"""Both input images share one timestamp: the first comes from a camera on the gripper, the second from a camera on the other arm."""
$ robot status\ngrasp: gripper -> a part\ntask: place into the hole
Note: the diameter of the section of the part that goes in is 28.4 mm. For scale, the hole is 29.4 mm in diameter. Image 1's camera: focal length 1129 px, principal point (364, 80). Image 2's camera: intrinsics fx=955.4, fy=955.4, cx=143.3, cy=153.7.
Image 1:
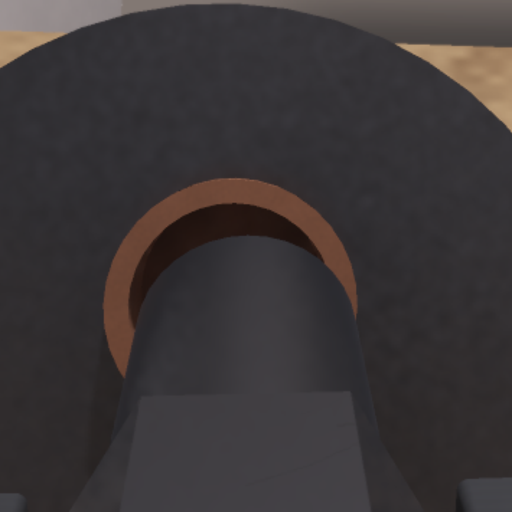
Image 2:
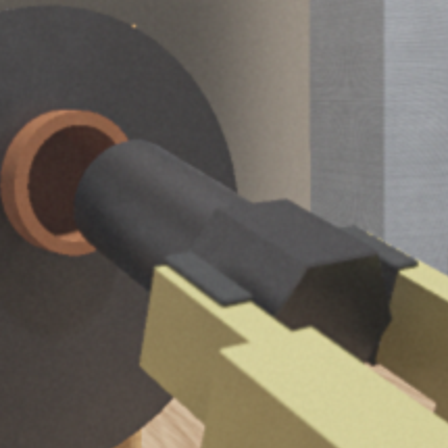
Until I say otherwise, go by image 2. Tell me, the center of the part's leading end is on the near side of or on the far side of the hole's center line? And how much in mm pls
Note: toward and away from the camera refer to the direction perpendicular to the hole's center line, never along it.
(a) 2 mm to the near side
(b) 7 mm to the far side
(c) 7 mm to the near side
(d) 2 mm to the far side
d
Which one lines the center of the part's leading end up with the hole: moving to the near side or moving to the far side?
Near side
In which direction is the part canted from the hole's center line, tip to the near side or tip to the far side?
Near side
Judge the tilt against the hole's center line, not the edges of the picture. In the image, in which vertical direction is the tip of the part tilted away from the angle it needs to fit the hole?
Up
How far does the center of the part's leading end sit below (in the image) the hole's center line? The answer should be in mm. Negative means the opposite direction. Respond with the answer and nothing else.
2
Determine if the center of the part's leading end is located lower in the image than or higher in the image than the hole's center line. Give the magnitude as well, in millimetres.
Lower, 2 mm
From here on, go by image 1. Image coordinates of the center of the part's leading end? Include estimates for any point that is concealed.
(247, 338)
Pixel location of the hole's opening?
(231, 305)
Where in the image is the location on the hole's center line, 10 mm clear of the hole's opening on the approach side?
(231, 314)
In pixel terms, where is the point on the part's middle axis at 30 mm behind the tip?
(246, 471)
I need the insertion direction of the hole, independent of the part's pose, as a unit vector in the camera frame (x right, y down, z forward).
[-0.11, 0.07, 0.99]
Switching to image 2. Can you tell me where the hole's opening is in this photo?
(79, 183)
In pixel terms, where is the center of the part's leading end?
(125, 195)
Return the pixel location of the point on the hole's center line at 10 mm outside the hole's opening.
(100, 185)
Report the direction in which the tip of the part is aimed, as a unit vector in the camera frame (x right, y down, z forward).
[-0.55, -0.34, 0.76]
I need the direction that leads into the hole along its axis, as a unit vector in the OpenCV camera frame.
[-0.58, -0.04, 0.82]
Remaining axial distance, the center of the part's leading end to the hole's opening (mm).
17 mm
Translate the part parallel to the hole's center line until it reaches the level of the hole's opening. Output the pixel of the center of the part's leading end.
(86, 190)
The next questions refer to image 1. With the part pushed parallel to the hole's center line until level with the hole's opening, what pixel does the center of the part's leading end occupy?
(246, 319)
